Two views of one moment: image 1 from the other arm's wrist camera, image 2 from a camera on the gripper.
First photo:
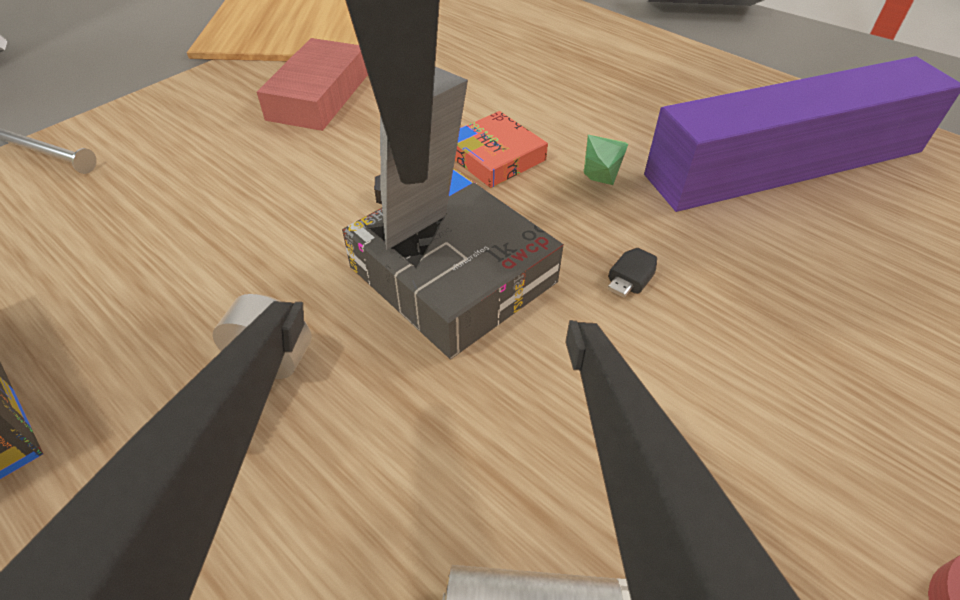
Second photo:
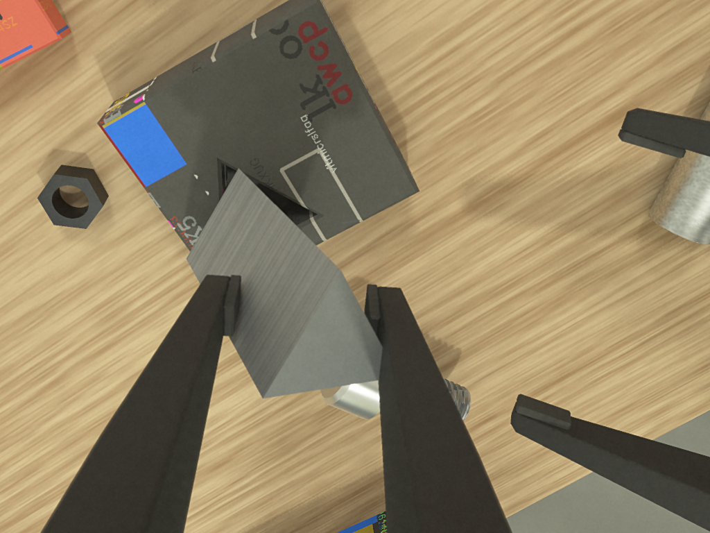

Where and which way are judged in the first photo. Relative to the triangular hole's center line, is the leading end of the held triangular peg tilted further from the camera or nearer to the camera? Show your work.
Leading end at [404, 217]
20 mm back along its center line: [406, 188]
If it were straight, that would be at [399, 176]
The difference has a component of 10.1 px nearer to the camera
At about 1.7 px/mm, that's 10.1 / 1.7 = 5.9 mm
Its rear end leans asin(5.9 / 20) = 17° that way, so its leading end points further from the camera
Answer: further
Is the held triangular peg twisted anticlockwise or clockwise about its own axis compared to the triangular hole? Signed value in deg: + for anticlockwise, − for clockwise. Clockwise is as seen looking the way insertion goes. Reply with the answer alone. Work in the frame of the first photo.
-33
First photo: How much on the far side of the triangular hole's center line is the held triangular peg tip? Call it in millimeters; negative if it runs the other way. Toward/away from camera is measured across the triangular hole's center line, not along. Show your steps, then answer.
The first photo: leading end at [404, 217], triangular hole at [409, 235]
The second photo: leading end at [237, 226], triangular hole at [255, 215]
Let g be the gap along the axis, d the offset away from the first photo's camera, and s the offset to the right in the first photo
s ≈ -1.2 mm
In the first photo it looks 7.1 mm out along the axis: 0.74 g + 0.67 d = 7.1
In the second photo it looks -4.5 mm across the axis (right is positive): -1.0 d - 0.02 s = -4.5
Solving: g = 5.5 mm, d = 4.5 mm
Answer: 4.5
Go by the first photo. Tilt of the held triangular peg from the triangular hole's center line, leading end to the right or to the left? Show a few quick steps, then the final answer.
Leading end at [404, 217]
20 mm back along its center line: [406, 188]
If it were straight, that would be at [399, 176]
The difference has a component of 5.0 px to the right
At about 2.75 px/mm, that's 5.0 / 2.75 = 1.8 mm
Its rear end leans asin(1.8 / 20) = 5° that way, so its leading end points to the left
Answer: left
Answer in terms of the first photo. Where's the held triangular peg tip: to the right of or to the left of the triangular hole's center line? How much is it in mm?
left, 1.2 mm
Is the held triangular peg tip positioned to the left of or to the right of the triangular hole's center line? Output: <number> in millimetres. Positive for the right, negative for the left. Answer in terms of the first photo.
-1.2
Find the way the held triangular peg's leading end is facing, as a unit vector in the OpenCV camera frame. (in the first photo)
[-0.14, 0.42, 0.90]
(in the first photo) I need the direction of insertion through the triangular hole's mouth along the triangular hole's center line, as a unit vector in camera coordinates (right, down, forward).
[-0.01, 0.66, 0.75]
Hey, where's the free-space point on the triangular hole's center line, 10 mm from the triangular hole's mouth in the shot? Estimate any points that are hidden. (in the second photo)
[254, 230]
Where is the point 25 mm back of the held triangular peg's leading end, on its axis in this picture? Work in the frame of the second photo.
[263, 259]
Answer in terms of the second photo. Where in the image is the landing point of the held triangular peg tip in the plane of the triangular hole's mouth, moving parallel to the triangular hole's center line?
[238, 218]
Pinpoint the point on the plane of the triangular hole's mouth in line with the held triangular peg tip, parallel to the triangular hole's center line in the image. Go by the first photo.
[405, 228]
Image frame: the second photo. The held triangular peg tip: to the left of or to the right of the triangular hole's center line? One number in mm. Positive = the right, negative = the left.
-4.4
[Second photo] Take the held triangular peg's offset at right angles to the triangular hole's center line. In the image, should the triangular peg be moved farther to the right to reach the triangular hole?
Yes
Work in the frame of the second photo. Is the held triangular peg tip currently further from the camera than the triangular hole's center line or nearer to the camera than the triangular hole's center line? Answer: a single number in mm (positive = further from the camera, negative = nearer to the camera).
1.4
